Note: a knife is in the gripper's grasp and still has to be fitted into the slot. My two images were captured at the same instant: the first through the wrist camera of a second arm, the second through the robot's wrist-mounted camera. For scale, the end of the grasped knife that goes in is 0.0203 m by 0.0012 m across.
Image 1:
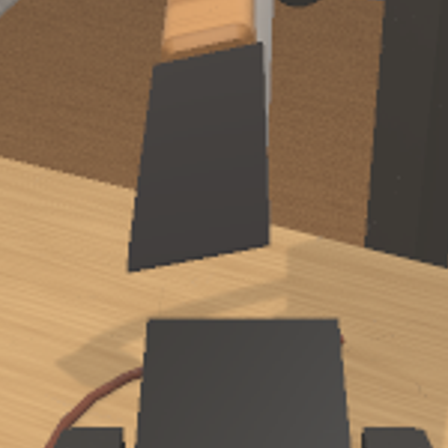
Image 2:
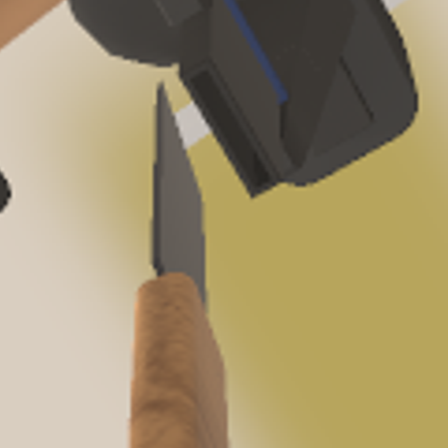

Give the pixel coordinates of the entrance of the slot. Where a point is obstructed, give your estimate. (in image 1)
(243, 335)
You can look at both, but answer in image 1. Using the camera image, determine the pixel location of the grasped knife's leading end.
(197, 257)
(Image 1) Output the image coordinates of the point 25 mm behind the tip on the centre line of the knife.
(202, 174)
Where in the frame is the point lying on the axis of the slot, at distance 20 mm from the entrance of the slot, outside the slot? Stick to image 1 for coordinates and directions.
(243, 256)
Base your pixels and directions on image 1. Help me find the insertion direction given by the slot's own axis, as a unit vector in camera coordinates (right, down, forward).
[0.00, 0.65, -0.76]
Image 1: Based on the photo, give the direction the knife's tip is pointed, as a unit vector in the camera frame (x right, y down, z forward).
[0.00, 0.63, -0.78]
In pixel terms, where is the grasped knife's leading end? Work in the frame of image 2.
(180, 138)
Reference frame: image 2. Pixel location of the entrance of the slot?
(231, 130)
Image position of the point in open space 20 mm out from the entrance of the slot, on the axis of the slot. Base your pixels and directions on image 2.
(231, 175)
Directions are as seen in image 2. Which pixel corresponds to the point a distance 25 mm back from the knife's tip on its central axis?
(180, 195)
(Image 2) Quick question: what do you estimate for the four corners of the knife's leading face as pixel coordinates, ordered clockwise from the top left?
(158, 82), (162, 80), (201, 193), (197, 194)
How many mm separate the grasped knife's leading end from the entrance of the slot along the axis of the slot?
9 mm
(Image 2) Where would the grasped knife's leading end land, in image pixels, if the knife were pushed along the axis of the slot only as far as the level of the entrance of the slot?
(181, 118)
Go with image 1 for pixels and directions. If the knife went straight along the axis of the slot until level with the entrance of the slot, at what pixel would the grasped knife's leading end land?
(196, 296)
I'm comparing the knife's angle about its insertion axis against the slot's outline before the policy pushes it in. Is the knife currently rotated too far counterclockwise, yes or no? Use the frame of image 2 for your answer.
No.
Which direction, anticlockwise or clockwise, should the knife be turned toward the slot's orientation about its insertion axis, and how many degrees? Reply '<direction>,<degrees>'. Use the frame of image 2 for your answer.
anticlockwise,12.3
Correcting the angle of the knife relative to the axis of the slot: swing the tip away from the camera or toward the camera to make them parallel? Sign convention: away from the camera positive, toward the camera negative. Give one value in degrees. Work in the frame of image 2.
-1.1
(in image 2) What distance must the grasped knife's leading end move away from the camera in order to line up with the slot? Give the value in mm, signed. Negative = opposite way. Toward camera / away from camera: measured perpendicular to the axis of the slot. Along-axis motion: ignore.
2
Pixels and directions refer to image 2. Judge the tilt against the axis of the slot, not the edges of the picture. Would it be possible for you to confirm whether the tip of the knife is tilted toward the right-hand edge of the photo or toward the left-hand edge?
It is tilted toward the left-hand edge.
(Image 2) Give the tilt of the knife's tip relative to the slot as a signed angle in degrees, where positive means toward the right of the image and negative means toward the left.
-1.6°
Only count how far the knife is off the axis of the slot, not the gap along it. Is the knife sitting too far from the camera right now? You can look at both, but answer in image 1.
No
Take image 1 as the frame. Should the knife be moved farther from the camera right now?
Yes
